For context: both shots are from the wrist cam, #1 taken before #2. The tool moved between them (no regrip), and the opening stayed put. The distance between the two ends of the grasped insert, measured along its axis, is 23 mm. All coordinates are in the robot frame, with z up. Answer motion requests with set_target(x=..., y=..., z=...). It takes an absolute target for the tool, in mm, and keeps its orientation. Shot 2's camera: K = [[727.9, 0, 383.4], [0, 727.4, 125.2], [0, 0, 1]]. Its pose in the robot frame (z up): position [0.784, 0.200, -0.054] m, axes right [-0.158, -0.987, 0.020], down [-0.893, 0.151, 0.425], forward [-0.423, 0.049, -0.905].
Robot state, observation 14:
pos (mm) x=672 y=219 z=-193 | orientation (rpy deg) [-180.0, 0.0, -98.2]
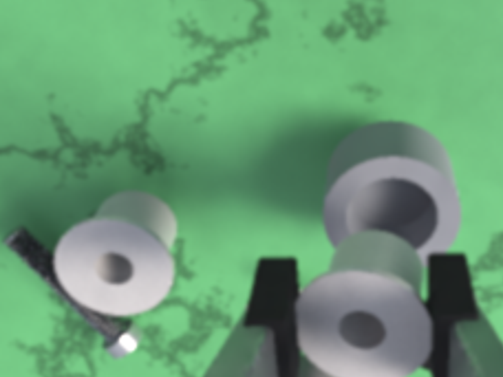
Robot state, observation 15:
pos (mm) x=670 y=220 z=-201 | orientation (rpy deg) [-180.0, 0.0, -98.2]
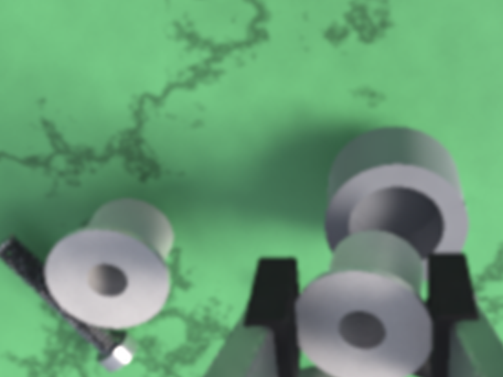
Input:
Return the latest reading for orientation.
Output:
[-180.0, 0.0, -98.2]

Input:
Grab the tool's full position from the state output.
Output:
x=670 y=220 z=-201

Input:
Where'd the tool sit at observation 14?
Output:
x=672 y=219 z=-193

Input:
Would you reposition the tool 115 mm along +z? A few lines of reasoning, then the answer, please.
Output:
Now at x=670 y=220 z=-201
Move by x=0 y=0 z=115
x: 670 + 0 = 670
y: 220 + 0 = 220
z: -201 + 115 = -86
=> set_target(x=670, y=220, z=-86)
